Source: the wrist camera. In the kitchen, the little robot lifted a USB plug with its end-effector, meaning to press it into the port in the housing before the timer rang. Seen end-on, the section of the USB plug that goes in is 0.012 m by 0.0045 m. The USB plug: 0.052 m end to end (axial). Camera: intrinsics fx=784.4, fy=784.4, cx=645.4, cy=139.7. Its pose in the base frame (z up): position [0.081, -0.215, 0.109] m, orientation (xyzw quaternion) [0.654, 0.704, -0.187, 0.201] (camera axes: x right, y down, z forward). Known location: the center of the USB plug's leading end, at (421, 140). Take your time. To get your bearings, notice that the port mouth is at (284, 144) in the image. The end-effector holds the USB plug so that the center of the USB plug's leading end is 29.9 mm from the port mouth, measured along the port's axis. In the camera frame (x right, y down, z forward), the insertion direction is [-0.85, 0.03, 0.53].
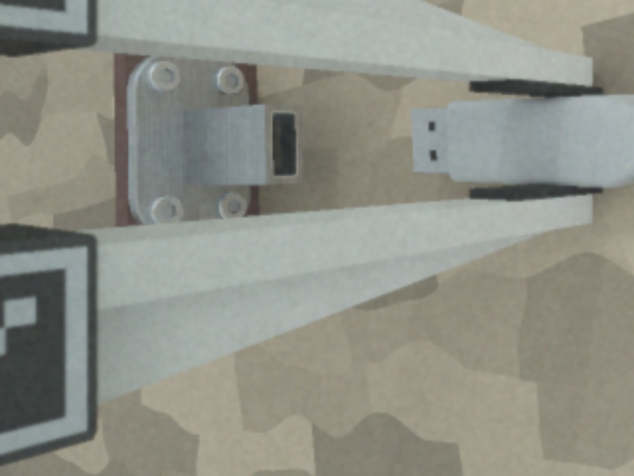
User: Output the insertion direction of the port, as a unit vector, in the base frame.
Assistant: [0.10, -0.99, 0.00]

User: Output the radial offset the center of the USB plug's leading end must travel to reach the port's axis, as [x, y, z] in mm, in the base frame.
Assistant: [0.0, 0.0, 8.4]

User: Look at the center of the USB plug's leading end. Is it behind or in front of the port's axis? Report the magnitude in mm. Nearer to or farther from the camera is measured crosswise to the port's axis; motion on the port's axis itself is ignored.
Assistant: 8.4 mm behind

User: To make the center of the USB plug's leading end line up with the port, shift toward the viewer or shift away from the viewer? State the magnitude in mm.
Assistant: 8.4 mm toward

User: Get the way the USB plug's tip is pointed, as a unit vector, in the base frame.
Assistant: [0.07, -1.00, -0.01]

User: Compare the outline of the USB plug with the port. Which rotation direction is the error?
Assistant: Counterclockwise

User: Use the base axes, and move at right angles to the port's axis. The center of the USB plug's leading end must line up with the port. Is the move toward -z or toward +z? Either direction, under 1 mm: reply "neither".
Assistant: +z

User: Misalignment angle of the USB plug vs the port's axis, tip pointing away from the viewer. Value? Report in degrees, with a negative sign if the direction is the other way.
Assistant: +1

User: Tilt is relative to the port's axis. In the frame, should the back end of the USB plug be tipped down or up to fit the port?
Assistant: up

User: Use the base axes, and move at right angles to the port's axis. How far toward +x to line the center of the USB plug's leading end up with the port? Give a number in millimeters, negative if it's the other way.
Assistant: 0.0

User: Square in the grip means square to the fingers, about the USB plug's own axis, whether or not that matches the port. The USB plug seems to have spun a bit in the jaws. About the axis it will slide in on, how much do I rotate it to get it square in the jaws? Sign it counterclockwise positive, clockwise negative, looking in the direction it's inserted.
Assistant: -3°
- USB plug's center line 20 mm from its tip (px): (499, 140)
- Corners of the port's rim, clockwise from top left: (272, 112), (295, 113), (296, 175), (273, 176)
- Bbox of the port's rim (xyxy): [272, 112, 296, 176]
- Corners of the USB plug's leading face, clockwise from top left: (410, 108), (428, 108), (431, 170), (413, 173)
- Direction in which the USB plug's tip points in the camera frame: [-0.84, 0.00, 0.54]
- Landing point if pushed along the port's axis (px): (321, 144)
